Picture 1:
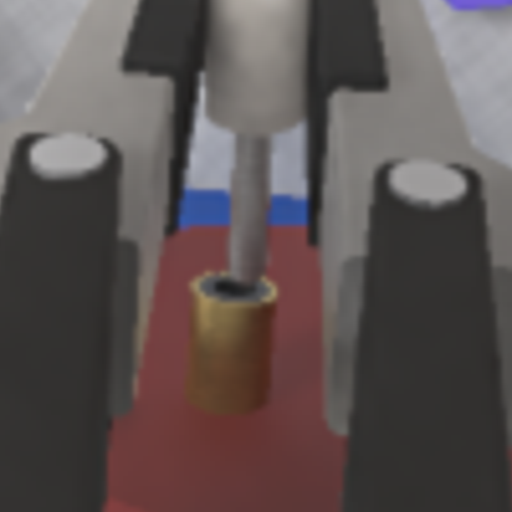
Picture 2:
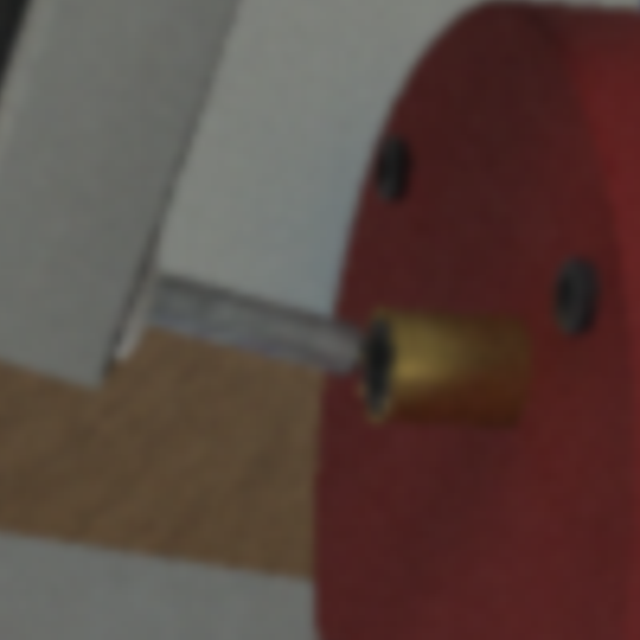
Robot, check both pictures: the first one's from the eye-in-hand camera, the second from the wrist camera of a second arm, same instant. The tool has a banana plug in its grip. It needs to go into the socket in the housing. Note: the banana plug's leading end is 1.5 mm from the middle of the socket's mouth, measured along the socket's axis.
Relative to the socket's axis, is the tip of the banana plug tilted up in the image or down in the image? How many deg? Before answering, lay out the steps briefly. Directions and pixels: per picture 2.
Tip at (356, 351)
10 mm back along its center line: (235, 319)
If it were straight, that would be at (229, 345)
The difference has a component of 26.1 px up in the image
At about 13.49 px/mm, that's 26.1 / 13.49 = 1.9 mm
Its back end leans asin(1.9 / 10) = 11° that way, so its tip points down in the image
=> Down, 11 degrees
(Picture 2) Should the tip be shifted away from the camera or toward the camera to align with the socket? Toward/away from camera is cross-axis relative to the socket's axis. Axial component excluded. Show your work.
Picture 2: tip at (356, 351), socket at (378, 365)
Picture 1: tip at (247, 277), socket at (234, 288)
Let g be the gap along the axis, d the offset away from picture 2's camera, and s the offset downward in picture 2
s ≈ -0.9 mm
In picture 2 it looks 1.7 mm out along the axis: 0.95 g + 0.3 d = 1.7
In picture 1 it looks 1.2 mm across the axis (right is positive): 0.97 d - 0.23 s = 1.2
Solving: g = 1.5 mm, d = 1.0 mm
=> Toward
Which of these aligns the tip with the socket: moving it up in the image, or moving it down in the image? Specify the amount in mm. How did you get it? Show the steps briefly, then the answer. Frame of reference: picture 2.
Tip at (356, 351), socket at (378, 365)
Gap along the axis ≈ 1.5 mm
Pushed straight in, it lands at (374, 352)
Its miss has a component of 12.4 px up in the image
Scale that way ≈ 13.26 px/mm
Offset = 12.4 / 13.26 = 0.9 mm
=> Down, 0.9 mm
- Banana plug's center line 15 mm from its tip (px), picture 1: (253, 140)
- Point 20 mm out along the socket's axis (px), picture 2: (119, 352)
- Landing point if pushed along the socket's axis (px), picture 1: (246, 291)
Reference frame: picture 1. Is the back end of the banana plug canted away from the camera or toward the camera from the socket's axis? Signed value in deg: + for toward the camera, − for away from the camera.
12
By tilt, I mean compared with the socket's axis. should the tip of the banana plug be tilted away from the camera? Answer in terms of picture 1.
no
